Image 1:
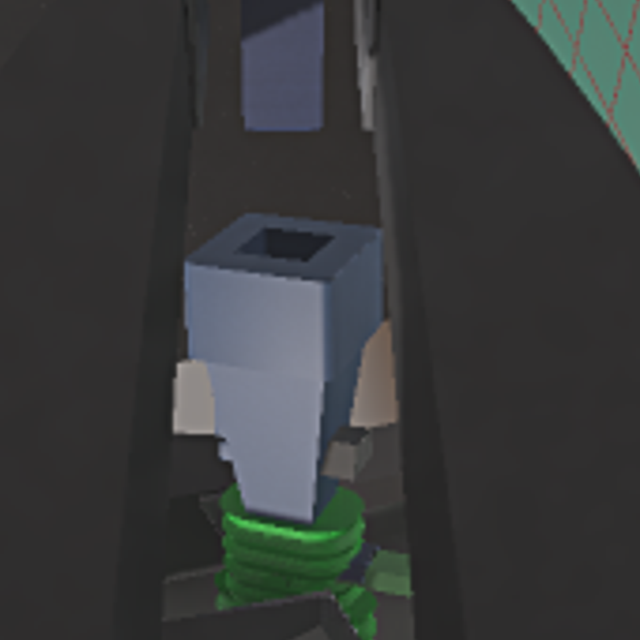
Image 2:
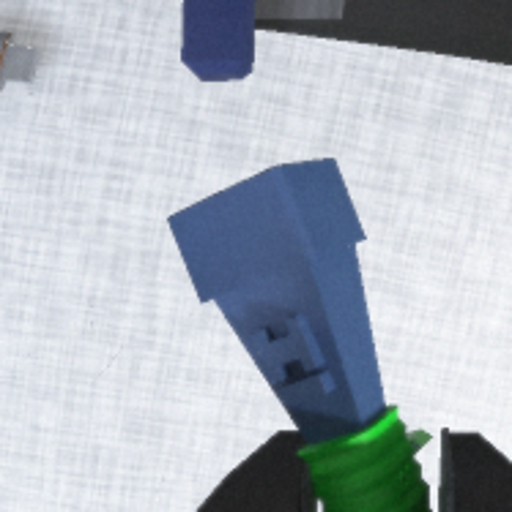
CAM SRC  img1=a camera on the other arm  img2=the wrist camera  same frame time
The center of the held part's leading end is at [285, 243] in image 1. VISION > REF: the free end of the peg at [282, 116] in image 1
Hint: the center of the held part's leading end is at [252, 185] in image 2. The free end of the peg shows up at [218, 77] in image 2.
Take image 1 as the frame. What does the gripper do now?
Swing the held part's back end 21° to the far side, pivoting on its leading end. Turn it 23° clockwise, as seen from its back end. Move the held part 5 mm to the far side. Then push it straight on.
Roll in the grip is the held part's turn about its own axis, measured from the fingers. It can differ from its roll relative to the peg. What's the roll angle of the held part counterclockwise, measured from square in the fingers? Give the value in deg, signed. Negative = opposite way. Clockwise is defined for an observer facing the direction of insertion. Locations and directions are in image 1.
23
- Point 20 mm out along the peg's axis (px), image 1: [283, 245]
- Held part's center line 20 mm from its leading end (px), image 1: [289, 392]
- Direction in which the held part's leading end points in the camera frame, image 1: [-0.01, -0.98, -0.18]
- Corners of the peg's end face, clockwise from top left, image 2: [195, 74], [234, 73], [240, 80], [202, 82]
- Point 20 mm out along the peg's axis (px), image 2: [216, 219]
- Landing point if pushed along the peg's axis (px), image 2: [253, 76]
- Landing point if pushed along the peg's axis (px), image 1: [284, 142]
